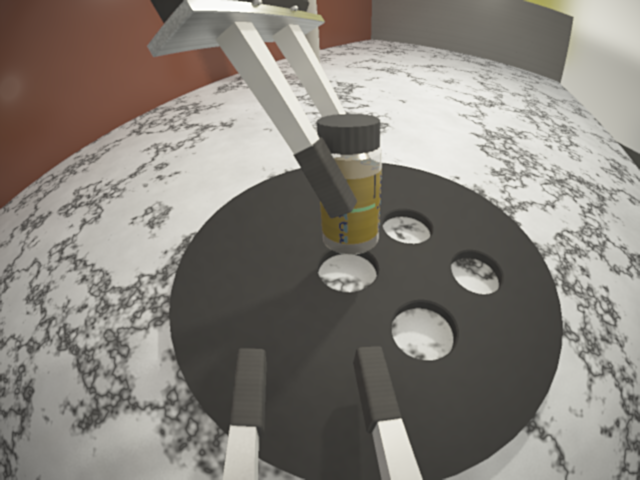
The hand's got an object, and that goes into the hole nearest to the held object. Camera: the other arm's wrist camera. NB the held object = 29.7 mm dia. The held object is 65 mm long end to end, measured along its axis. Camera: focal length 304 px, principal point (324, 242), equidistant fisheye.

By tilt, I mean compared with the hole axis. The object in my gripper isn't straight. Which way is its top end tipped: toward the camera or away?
Away from the camera.

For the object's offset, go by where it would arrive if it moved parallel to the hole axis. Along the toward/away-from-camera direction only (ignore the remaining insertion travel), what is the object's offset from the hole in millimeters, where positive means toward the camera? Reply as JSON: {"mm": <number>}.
{"mm": -3.1}

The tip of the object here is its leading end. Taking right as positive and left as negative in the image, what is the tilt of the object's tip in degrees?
3°

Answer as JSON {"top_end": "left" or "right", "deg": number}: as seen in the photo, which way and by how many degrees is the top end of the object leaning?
{"top_end": "left", "deg": 3}
